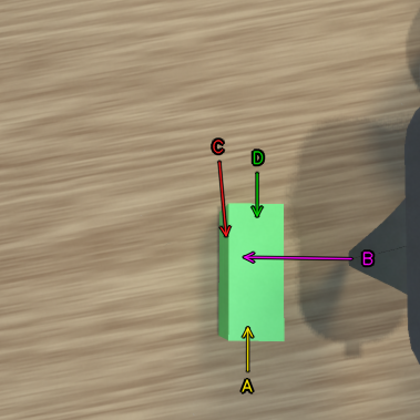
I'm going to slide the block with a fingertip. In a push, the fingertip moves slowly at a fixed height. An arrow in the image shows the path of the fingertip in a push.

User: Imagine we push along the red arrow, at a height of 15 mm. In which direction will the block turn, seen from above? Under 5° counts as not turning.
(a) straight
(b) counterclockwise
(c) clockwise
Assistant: b
